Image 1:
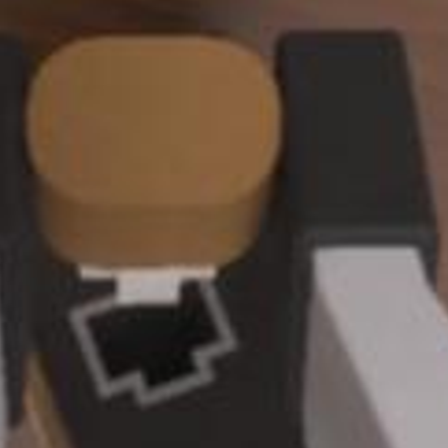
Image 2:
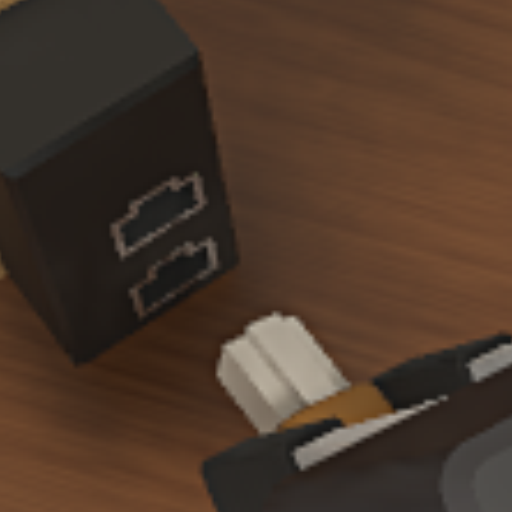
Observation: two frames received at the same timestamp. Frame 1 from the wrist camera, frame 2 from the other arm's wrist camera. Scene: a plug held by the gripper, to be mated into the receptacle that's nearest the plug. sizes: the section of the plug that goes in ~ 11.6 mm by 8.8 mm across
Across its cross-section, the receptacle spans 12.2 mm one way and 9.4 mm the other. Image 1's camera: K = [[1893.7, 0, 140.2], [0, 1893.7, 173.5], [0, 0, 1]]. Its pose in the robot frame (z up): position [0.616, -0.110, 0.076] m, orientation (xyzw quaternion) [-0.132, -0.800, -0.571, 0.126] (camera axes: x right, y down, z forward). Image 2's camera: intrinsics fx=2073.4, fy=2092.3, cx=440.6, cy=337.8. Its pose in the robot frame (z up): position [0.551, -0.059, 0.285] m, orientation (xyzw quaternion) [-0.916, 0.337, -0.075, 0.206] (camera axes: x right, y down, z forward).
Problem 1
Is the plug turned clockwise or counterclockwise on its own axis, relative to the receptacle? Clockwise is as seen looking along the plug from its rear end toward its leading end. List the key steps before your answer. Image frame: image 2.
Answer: Across its leading end, its midline runs from (219, 359) to (288, 329)
Matched to the receptacle, that would run from (219, 367) to (289, 321)
So it's rolled about 20° clockwise
So: Clockwise
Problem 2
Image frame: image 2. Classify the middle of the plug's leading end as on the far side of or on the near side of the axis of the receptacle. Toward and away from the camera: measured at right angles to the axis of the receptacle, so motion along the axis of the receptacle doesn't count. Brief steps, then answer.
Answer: Image 2: leading end at (254, 343), receptacle at (158, 215)
Image 1: leading end at (146, 242), receptacle at (152, 329)
Let g be the gap along the axis, d the offset away from image 2's camera, and s the offset to the right in image 2
s ≈ -0.5 mm
In image 2 it looks 21.6 mm out along the axis: 0.89 g + 0.46 d = 21.6
In image 1 it looks 7.7 mm out along the axis: 0.26 g + 0.82 d - 0.5 s = 7.7
Solving: g = 23.4 mm, d = 1.7 mm
So: Far side
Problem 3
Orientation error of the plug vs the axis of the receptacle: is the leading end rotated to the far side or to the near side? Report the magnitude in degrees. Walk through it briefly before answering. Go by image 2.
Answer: Leading end at (254, 343)
10 mm back along its center line: (295, 397)
If it were straight, that would be at (296, 398)
The difference has a component of 1.1 px to the near side
At about 2.72 px/mm, that's 1.1 / 2.72 = 0.4 mm
Its rear end leans asin(0.4 / 10) = 2° that way, so its leading end points to the far side
So: Far side, 2°
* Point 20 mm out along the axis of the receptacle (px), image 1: (152, 272)
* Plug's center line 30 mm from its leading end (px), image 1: (153, 133)
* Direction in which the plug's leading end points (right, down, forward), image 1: [-0.01, 0.30, 0.95]
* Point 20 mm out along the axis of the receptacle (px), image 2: (239, 319)
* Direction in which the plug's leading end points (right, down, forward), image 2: [-0.59, -0.71, 0.38]
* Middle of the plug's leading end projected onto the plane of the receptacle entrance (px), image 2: (159, 222)
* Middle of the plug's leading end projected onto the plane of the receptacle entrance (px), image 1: (148, 312)
